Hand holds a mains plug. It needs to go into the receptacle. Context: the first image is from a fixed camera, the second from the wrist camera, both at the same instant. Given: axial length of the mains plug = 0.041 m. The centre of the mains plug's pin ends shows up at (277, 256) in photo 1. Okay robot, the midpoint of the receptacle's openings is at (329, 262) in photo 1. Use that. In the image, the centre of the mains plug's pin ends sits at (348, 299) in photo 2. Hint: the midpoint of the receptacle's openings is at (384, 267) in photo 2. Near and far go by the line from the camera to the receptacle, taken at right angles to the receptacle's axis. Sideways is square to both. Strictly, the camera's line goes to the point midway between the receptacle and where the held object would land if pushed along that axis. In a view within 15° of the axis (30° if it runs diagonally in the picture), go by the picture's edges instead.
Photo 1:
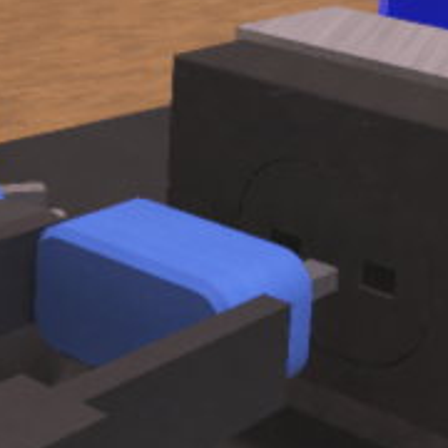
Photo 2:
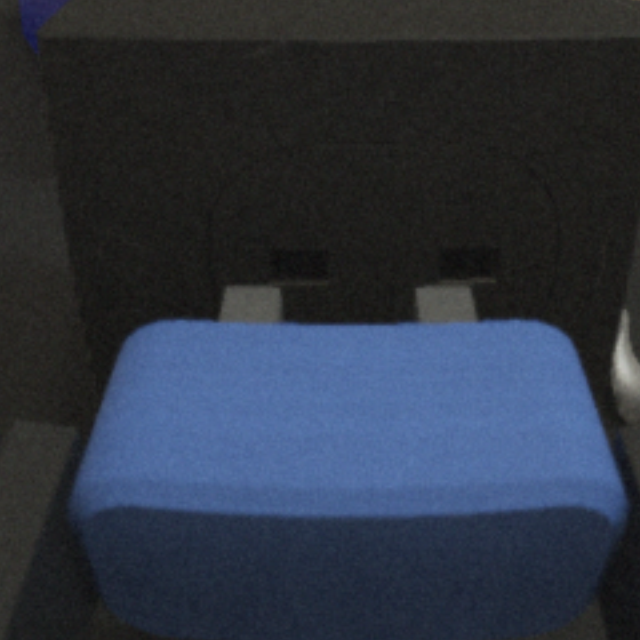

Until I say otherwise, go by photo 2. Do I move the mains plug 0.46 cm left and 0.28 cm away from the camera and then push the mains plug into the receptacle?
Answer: Not yet. That move goes the wrong way. Move the mains plug 0.46 cm right and 0.28 cm away from the camera. Then slide it straight in.
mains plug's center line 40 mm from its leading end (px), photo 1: (126, 320)
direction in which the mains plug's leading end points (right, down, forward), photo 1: [0.61, -0.17, 0.78]
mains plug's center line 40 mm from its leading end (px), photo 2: (348, 580)
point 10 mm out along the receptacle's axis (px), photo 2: (387, 314)
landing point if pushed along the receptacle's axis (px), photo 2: (348, 251)
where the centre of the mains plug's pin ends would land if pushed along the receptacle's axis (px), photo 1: (310, 242)

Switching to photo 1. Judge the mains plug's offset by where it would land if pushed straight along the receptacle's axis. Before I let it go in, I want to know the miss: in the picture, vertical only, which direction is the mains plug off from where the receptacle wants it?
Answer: Up

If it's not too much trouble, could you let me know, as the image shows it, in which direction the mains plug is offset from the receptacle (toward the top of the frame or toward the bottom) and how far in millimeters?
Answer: Toward the top of the frame, 4.8 mm
